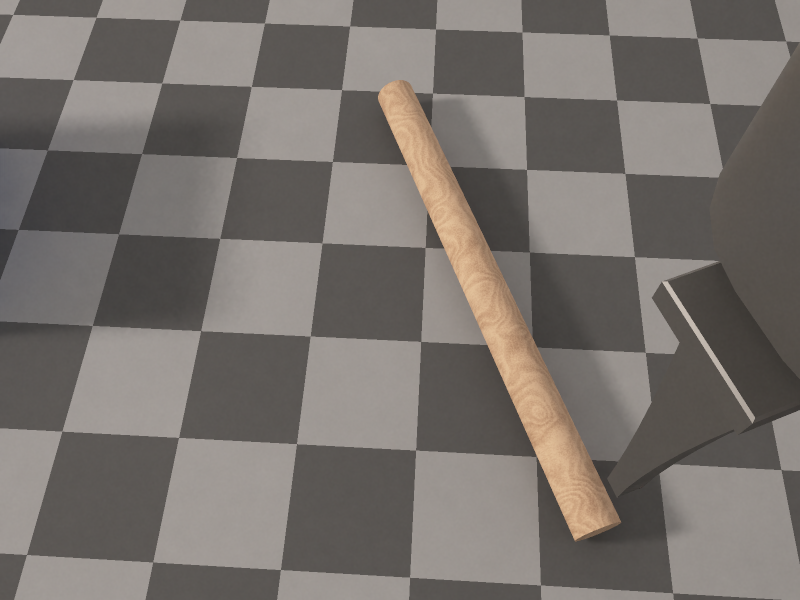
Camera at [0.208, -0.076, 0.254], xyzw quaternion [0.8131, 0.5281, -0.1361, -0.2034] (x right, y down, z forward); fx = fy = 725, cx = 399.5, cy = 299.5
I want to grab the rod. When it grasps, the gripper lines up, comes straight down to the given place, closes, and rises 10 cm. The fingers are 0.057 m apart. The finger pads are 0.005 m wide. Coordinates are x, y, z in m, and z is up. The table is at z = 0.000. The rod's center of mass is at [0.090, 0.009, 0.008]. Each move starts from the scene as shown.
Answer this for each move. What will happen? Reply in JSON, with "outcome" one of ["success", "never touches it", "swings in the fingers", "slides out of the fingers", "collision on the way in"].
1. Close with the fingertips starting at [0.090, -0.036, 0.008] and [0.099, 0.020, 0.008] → {"outcome": "success"}
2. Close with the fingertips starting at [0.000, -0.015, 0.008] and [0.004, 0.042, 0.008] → {"outcome": "success"}
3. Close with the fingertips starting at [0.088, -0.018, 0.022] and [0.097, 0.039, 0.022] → {"outcome": "never touches it"}
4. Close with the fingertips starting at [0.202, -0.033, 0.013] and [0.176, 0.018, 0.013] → {"outcome": "slides out of the fingers"}
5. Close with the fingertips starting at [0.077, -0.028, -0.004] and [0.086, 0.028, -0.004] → {"outcome": "collision on the way in"}
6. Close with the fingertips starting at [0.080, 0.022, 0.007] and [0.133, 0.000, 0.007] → {"outcome": "collision on the way in"}
